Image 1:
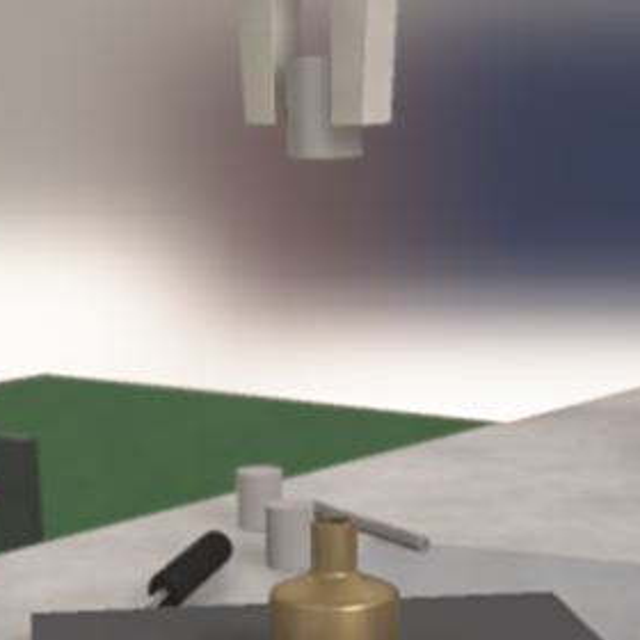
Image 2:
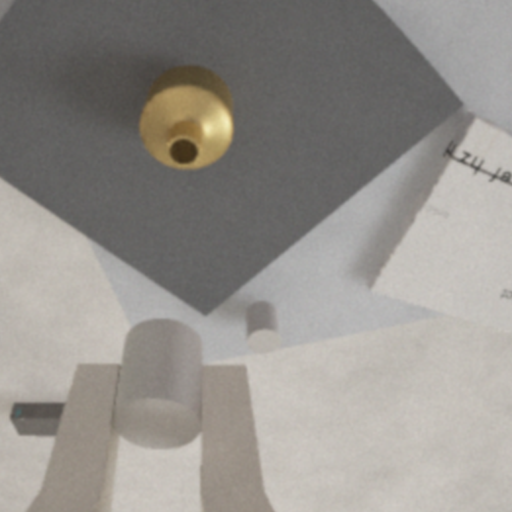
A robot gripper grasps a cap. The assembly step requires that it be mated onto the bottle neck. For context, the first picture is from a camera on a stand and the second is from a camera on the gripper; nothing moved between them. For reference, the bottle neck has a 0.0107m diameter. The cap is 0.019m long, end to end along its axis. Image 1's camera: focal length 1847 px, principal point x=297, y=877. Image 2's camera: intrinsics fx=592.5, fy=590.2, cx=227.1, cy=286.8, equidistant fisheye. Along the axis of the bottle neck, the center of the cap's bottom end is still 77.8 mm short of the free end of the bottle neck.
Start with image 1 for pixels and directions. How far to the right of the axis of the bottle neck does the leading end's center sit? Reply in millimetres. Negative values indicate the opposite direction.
-1.8

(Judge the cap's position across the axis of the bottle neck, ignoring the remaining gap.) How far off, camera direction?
2.2 mm too close to the camera.

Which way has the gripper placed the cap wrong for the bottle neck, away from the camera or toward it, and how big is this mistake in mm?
Toward the camera, 2.2 mm.
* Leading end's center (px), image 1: x=325, y=156
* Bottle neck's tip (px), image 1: x=334, y=520
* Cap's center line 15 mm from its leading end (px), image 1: x=324, y=79
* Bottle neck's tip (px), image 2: x=183, y=151
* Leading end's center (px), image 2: x=163, y=345
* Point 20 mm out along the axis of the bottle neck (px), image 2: x=179, y=184
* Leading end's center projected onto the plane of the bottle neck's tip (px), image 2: x=183, y=160
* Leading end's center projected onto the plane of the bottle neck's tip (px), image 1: x=326, y=522
